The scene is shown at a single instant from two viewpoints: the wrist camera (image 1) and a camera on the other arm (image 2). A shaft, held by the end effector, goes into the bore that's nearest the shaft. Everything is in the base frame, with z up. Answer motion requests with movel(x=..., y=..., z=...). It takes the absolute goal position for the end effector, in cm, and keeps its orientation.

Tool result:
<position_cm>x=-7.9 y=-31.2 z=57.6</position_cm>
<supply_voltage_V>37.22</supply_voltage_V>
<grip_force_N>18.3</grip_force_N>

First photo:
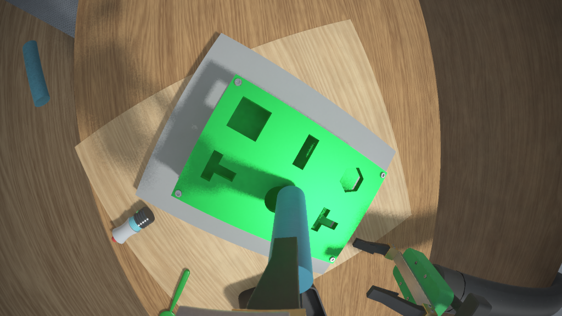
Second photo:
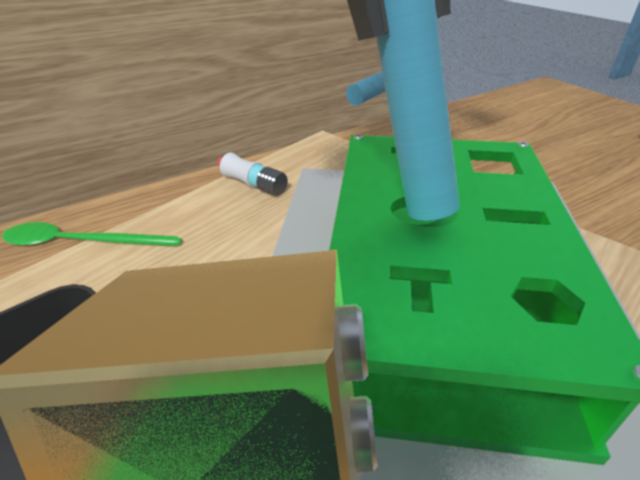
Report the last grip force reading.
18.3 N

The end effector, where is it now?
x=-7.9 y=-31.2 z=57.6
